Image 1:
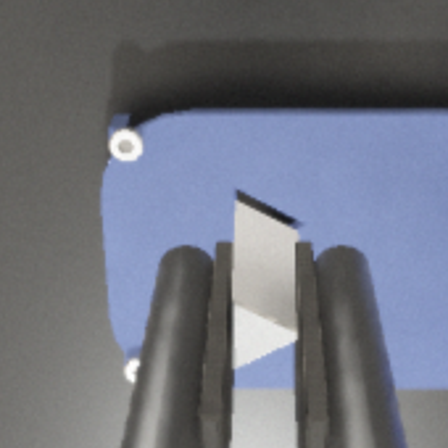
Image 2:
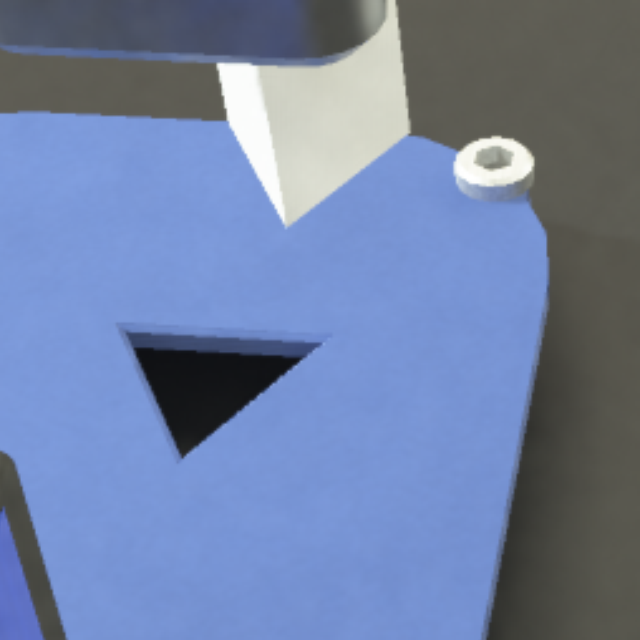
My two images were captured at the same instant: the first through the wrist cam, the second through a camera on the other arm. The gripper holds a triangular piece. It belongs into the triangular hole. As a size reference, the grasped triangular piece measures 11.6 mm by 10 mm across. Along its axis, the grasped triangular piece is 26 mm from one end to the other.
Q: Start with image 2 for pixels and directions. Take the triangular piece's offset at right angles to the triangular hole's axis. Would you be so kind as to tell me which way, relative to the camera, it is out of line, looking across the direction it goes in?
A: Toward the camera
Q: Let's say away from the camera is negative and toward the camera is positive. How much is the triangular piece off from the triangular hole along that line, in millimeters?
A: +2.9 mm
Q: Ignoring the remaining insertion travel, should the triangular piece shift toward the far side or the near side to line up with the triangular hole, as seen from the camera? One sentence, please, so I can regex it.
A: It should shift toward the far side.
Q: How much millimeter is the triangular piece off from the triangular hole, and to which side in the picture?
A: 8.9 mm to the right
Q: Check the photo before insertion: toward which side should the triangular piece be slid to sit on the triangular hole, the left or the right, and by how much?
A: The left, 8.9 mm
